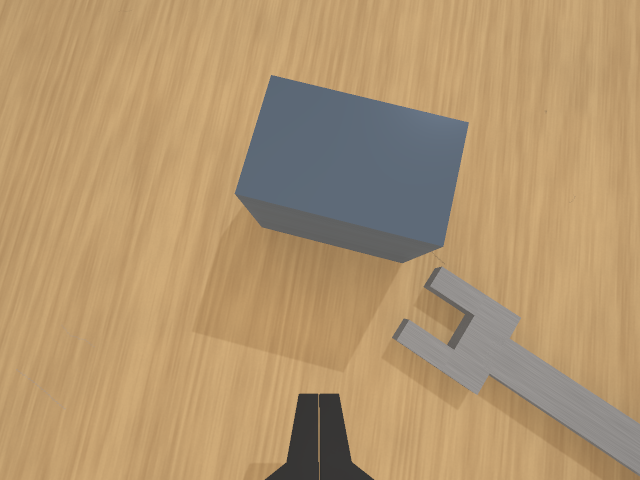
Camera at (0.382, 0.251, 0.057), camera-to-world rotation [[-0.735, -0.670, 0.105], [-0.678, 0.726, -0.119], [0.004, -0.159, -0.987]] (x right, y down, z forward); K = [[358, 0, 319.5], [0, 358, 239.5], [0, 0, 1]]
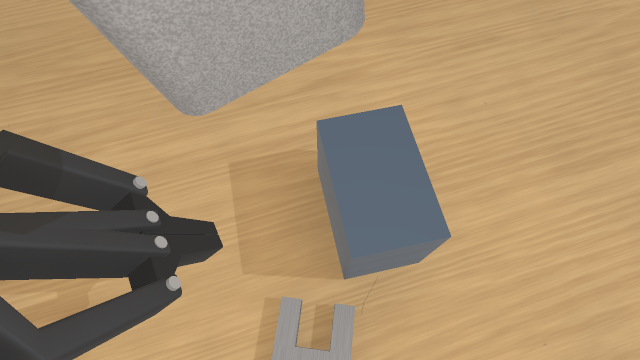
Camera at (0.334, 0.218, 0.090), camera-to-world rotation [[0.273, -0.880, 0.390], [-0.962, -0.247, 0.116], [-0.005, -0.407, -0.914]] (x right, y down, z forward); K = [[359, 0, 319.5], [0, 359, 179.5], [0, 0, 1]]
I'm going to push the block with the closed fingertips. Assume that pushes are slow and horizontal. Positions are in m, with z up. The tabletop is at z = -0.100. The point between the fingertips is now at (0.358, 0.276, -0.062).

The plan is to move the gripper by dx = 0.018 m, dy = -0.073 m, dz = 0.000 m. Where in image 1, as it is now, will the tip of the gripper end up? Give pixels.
(425, 203)

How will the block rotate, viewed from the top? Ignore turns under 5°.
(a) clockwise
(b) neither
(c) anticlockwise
c

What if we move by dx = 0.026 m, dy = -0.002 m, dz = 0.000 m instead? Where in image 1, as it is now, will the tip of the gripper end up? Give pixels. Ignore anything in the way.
(261, 346)

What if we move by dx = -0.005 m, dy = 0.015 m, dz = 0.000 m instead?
(296, 458)

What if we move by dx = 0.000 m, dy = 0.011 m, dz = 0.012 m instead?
(293, 452)
